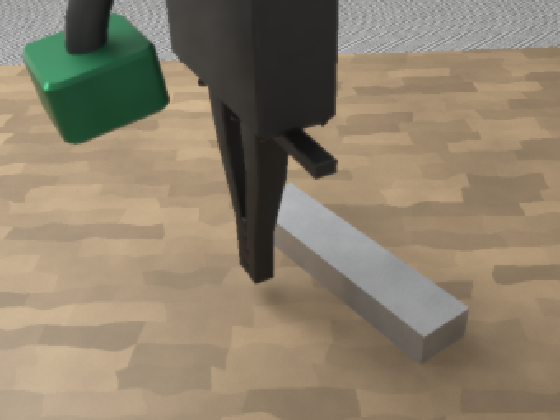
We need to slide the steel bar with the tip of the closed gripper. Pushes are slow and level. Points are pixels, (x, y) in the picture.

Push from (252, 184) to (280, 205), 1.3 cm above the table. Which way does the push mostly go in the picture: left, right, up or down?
right

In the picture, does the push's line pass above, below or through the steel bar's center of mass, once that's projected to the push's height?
Through it

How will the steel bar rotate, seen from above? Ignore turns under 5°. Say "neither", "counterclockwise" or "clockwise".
neither
